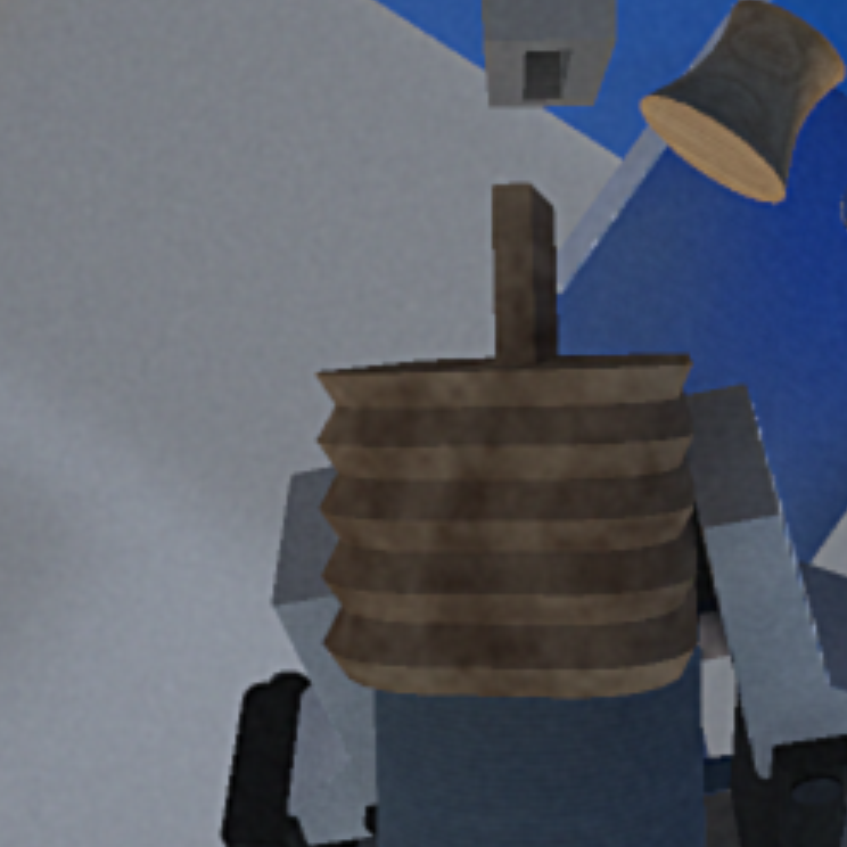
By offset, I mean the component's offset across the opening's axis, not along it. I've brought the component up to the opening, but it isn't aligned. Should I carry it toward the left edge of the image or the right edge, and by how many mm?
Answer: The right edge, 1.8 mm
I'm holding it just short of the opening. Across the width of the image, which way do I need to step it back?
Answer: To the right.
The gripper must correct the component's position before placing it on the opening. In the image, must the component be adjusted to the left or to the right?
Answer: To the right
